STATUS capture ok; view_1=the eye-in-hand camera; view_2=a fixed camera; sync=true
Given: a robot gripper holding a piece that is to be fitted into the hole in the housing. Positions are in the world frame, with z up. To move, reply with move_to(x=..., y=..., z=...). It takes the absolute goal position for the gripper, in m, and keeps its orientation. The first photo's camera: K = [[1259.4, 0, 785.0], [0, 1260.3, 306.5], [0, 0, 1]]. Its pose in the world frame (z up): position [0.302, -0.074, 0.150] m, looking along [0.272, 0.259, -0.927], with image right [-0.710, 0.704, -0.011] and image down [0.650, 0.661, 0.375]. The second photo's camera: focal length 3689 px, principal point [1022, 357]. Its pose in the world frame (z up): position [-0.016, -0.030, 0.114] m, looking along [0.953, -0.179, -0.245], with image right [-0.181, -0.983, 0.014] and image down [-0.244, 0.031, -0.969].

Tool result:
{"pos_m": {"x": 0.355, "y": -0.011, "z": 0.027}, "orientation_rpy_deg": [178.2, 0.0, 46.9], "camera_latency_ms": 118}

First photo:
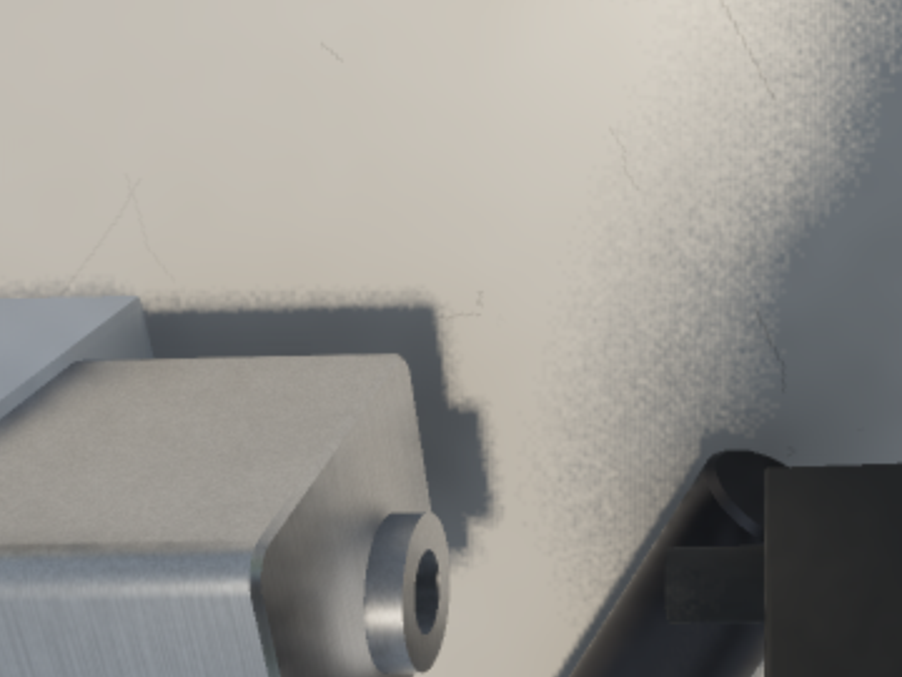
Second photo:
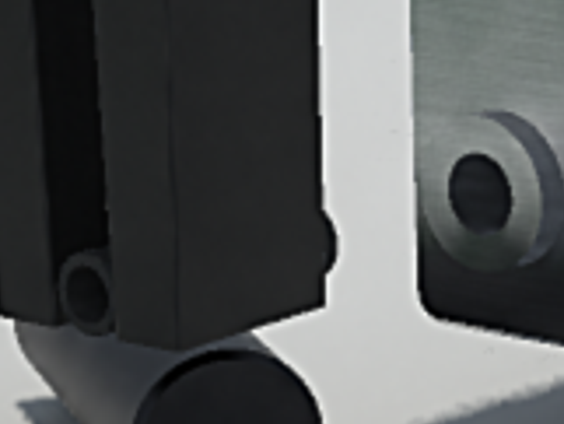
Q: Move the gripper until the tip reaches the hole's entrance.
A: move_to(x=0.375, y=-0.030, z=0.027)
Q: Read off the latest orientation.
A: [178.2, 0.0, 46.9]
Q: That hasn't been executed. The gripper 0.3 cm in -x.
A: move_to(x=0.352, y=-0.011, z=0.027)
